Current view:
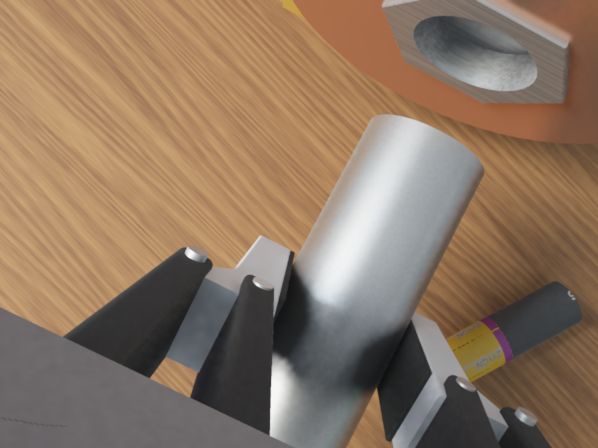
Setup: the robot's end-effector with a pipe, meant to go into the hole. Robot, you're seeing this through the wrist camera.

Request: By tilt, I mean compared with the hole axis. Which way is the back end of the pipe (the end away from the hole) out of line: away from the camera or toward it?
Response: Toward it
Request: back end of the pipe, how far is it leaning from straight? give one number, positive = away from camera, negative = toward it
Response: -2°
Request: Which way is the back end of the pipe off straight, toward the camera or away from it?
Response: Toward the camera, by 2°.
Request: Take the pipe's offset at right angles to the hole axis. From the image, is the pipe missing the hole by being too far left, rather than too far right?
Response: Yes
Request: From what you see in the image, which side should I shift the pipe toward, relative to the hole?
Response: The right
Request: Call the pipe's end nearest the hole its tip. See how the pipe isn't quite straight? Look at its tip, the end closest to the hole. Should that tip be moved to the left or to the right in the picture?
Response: Left
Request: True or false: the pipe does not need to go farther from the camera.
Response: True
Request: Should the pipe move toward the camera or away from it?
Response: toward
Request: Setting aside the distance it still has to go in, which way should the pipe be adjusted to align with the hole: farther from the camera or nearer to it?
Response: Nearer
